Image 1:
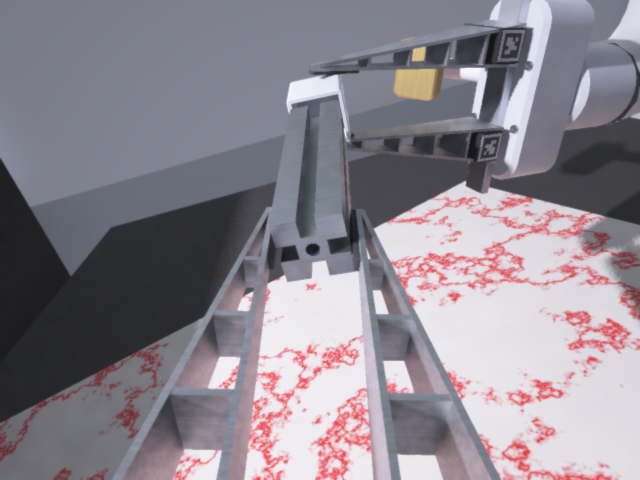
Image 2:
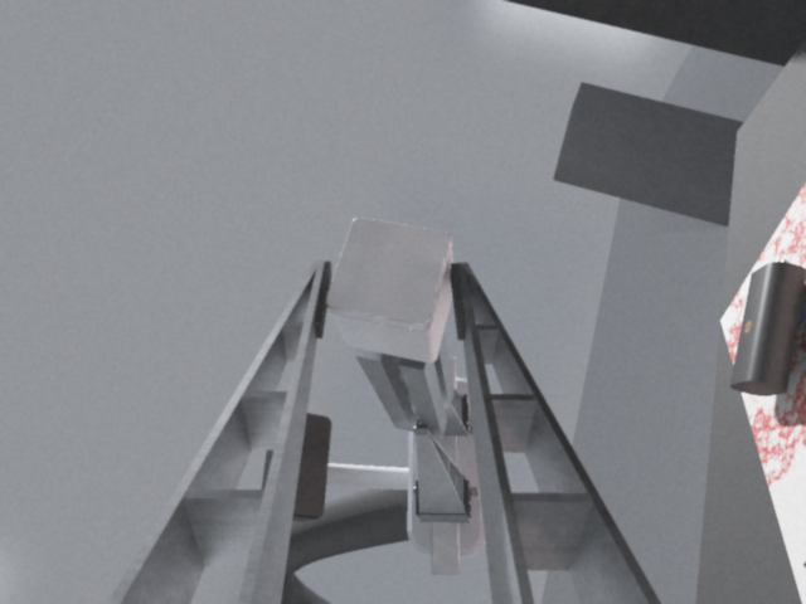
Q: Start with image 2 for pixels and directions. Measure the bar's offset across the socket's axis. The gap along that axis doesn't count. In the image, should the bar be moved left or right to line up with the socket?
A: Right
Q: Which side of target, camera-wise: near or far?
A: Far.
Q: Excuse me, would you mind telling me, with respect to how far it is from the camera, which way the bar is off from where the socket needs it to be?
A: Too far from the camera
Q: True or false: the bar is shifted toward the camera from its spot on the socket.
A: False
